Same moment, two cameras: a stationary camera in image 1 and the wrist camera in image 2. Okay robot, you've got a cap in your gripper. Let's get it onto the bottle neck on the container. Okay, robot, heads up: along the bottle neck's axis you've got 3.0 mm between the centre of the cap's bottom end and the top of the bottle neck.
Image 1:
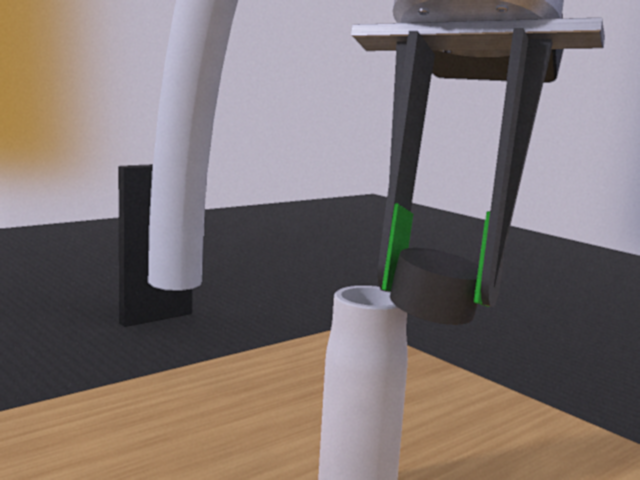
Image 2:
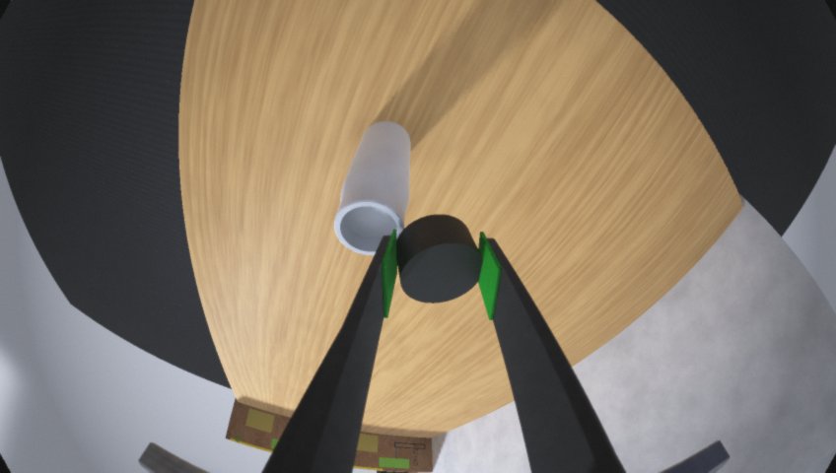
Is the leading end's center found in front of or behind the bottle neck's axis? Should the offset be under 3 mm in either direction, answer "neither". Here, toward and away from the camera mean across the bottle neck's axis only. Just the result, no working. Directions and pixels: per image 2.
behind
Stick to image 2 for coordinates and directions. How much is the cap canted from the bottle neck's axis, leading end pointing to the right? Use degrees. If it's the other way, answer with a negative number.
-9
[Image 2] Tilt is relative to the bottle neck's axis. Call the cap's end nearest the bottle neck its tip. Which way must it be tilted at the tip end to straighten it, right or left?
right
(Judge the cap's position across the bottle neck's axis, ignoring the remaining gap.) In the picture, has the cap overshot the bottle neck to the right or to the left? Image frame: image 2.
It has overshot to the right.
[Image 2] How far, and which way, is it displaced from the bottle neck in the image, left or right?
31.5 mm right
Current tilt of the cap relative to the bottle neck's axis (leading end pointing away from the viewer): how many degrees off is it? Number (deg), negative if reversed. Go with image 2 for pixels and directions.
1
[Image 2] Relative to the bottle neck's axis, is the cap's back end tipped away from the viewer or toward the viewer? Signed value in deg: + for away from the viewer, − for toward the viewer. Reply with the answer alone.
-1
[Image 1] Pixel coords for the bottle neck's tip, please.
(371, 296)
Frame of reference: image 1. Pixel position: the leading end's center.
(431, 306)
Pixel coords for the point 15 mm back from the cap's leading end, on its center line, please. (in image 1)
(439, 274)
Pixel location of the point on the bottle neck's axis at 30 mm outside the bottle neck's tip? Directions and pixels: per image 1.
(375, 233)
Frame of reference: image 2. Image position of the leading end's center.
(433, 245)
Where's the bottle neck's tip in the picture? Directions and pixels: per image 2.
(368, 230)
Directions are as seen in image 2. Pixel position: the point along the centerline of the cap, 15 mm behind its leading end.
(440, 267)
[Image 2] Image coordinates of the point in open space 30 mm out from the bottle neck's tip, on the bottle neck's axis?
(360, 277)
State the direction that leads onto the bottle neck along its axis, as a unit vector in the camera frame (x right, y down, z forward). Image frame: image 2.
[-0.01, -0.64, 0.77]
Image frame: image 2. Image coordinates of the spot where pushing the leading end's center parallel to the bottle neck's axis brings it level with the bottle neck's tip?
(433, 241)
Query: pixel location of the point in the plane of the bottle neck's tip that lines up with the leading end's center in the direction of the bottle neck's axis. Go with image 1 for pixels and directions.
(430, 313)
